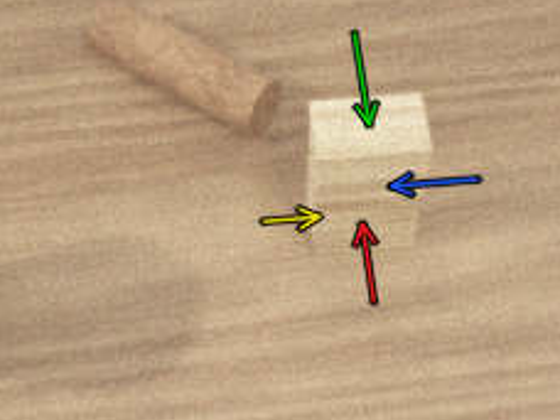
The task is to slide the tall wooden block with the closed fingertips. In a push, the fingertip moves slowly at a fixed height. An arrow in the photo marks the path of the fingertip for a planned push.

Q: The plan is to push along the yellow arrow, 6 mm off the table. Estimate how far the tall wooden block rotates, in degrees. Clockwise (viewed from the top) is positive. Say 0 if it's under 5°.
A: 0
